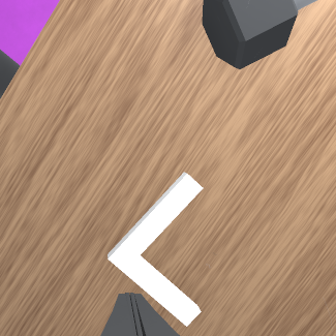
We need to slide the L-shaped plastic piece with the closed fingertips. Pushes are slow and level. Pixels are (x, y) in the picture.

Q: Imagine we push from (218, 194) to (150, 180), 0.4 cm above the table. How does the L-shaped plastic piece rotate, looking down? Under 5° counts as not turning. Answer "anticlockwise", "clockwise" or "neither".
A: anticlockwise
